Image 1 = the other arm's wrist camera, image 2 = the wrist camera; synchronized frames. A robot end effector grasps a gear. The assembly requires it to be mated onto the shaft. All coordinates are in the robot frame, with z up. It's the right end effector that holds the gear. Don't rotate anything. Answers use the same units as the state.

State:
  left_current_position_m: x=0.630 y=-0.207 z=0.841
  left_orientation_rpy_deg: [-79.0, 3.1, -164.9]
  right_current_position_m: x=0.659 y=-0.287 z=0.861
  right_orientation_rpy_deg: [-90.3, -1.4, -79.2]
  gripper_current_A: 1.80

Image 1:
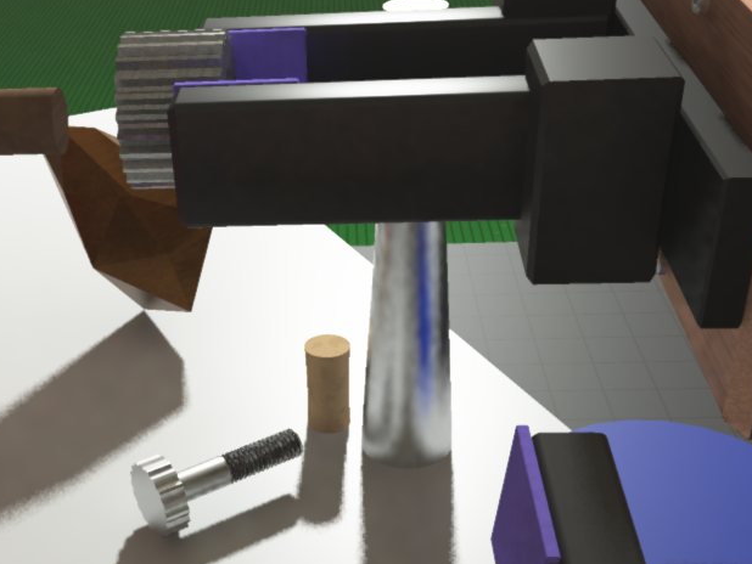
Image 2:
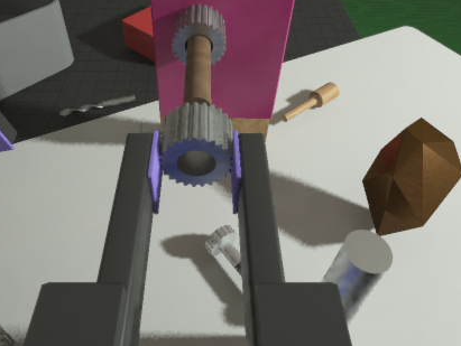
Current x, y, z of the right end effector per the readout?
x=0.659 y=-0.287 z=0.861
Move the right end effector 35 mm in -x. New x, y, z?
x=0.624 y=-0.287 z=0.861
